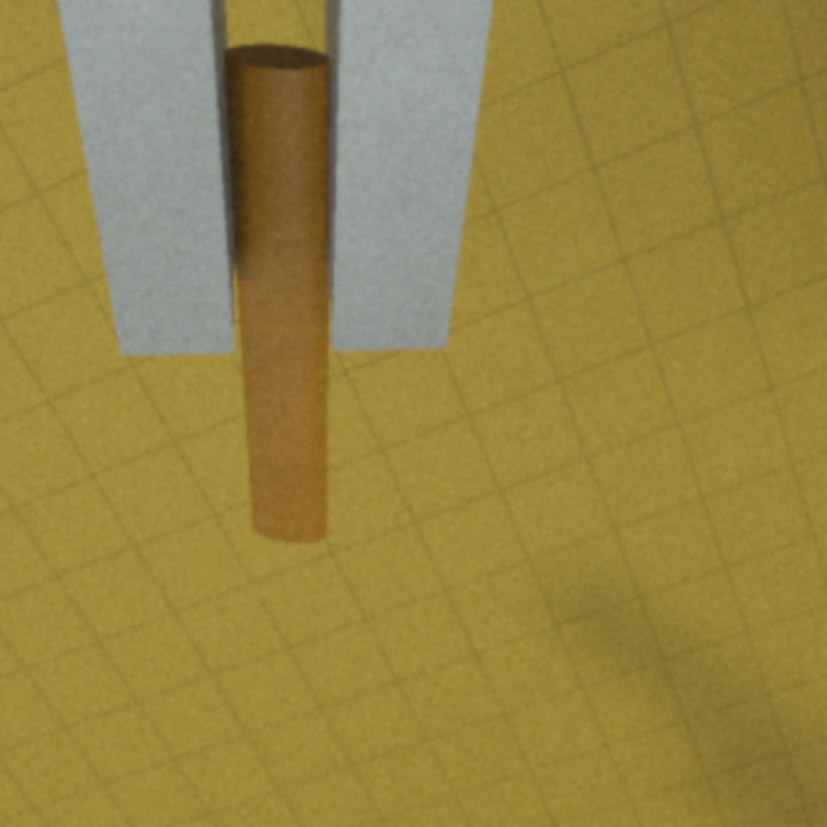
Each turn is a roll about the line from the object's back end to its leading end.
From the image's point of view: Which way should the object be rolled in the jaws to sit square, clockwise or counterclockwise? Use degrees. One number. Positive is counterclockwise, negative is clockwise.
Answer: 12
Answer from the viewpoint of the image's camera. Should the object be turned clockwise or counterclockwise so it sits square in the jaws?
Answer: Counterclockwise
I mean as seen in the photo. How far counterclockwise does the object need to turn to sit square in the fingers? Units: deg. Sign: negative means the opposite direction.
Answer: 12
